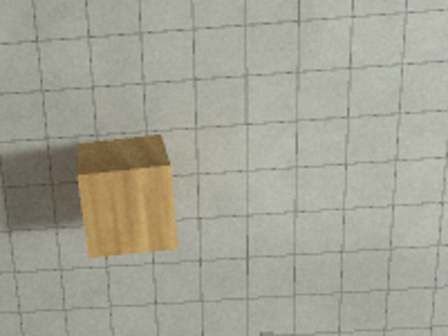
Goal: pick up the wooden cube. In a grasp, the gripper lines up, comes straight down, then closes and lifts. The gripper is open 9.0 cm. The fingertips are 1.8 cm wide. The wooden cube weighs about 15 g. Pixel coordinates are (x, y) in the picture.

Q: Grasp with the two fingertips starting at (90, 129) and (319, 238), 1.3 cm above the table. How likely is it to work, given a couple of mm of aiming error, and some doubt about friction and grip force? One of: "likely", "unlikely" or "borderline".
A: unlikely
